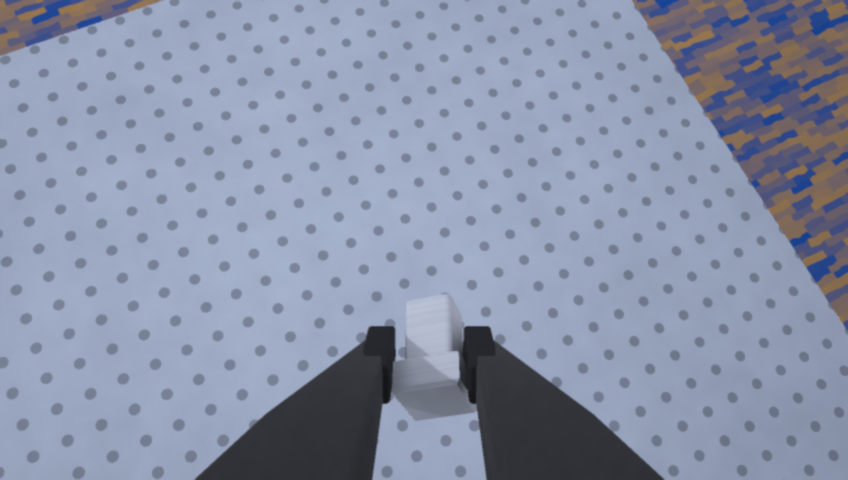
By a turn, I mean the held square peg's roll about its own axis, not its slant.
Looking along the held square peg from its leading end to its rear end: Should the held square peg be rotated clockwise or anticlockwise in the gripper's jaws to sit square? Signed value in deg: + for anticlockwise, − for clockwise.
+18
